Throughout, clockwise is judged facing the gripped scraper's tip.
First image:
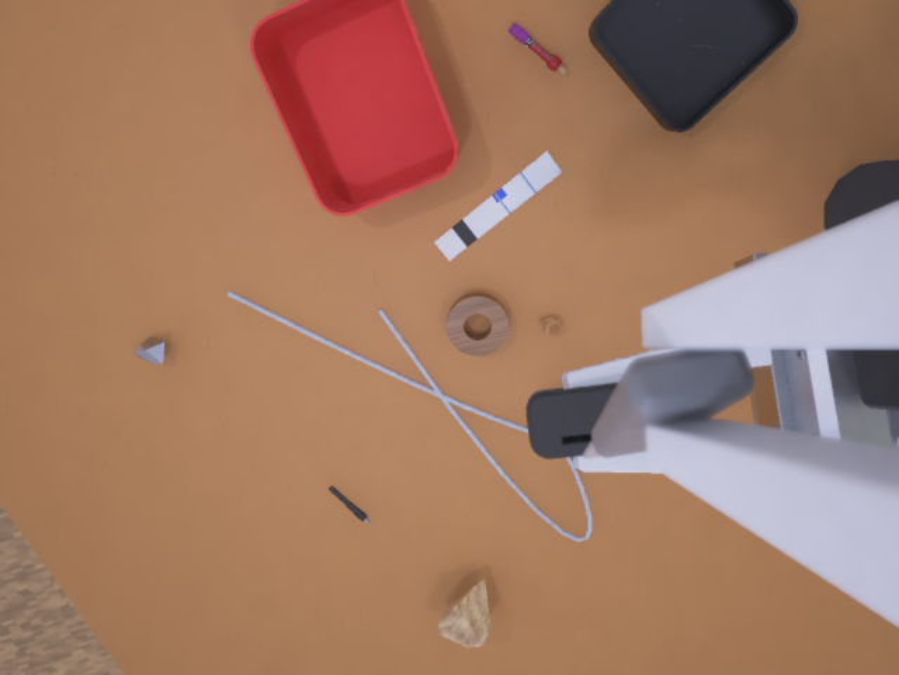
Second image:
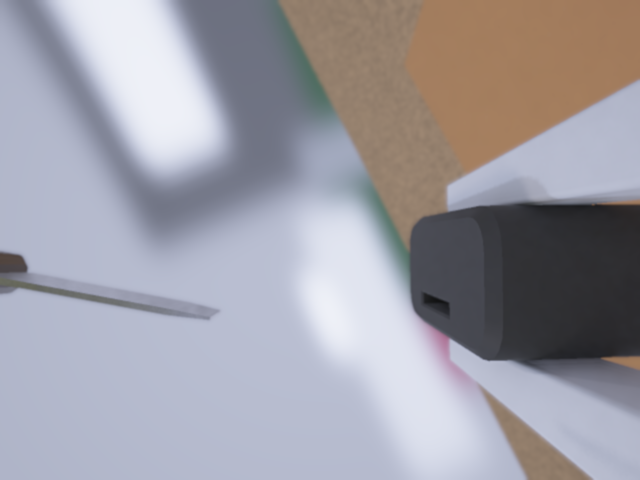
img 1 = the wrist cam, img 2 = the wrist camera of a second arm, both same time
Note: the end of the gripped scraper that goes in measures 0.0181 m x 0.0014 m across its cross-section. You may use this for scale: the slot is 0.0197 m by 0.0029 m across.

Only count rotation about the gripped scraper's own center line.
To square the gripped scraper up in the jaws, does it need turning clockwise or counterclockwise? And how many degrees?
Counterclockwise, 9 deg
